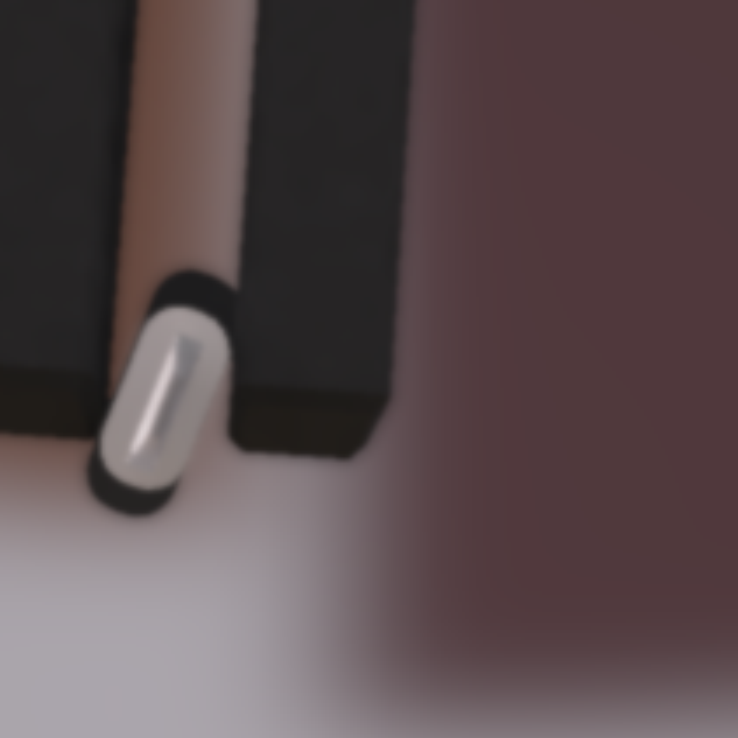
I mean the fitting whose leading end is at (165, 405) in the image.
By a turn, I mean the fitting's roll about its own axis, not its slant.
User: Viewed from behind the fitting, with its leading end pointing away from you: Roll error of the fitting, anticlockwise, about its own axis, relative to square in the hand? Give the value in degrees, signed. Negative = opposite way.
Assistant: 17.7
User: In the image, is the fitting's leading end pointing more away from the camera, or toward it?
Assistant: Toward
